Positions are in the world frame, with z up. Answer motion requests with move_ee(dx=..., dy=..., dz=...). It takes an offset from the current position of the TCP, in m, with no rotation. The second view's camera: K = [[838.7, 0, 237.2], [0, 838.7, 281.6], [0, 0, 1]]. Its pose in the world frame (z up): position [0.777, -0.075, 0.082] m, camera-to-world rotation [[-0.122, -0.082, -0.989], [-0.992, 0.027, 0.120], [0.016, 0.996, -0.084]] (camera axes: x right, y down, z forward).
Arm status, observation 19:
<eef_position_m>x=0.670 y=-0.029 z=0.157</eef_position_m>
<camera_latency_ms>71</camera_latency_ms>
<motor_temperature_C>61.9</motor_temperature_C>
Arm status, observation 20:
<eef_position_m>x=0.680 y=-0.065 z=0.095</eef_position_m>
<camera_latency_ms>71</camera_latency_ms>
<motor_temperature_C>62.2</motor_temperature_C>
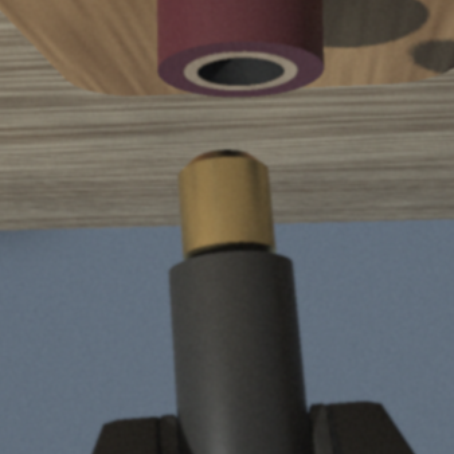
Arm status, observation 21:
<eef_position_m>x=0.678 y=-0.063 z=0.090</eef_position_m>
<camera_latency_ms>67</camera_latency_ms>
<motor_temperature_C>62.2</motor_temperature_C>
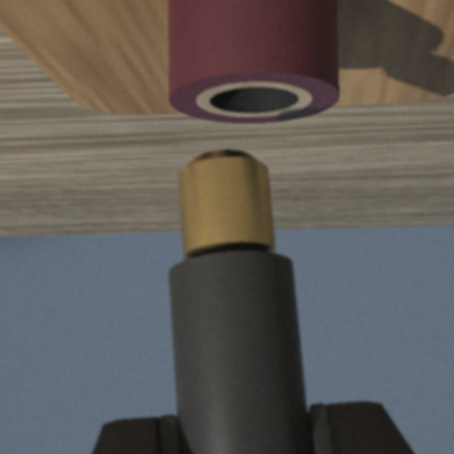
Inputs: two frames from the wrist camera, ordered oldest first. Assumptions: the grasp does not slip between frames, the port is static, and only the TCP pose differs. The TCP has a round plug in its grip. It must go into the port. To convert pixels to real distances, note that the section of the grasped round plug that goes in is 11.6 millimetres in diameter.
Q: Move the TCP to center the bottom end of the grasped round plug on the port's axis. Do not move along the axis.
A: move_ee(dx=-0.004, dy=-0.004, dz=0.000)
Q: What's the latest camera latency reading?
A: 67 ms
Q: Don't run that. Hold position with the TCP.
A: move_ee(dx=0.000, dy=0.000, dz=0.000)
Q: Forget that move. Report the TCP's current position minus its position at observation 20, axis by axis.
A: x=-0.002 y=0.002 z=-0.005
